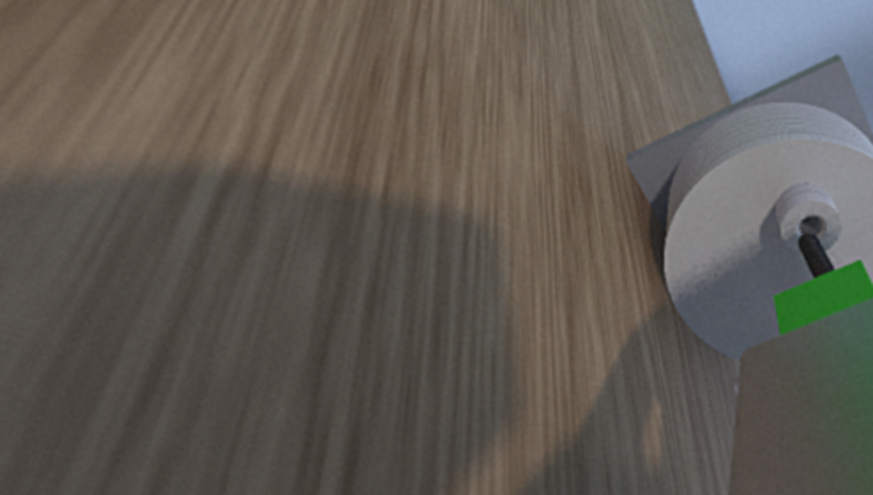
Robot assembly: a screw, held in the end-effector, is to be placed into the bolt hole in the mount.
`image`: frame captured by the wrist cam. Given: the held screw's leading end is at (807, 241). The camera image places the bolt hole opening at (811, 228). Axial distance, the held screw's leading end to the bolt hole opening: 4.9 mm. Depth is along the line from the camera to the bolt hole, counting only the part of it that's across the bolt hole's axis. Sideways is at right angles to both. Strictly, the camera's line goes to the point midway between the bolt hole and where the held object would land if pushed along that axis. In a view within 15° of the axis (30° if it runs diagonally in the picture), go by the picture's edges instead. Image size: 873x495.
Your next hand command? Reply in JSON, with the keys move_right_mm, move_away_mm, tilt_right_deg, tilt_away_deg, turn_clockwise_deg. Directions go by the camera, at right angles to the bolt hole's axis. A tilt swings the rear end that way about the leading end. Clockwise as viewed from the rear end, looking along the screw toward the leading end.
{"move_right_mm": 1.9, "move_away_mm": -0.1, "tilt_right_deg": -4, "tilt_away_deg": -4, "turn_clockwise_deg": 0}
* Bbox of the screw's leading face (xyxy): [797, 232, 817, 250]
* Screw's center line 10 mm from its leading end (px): (819, 263)
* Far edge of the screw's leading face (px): (810, 249)
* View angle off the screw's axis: 33.4 degrees
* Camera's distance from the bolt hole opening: 15.9 cm
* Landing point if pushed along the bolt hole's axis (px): (804, 231)
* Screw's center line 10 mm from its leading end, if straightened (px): (815, 262)
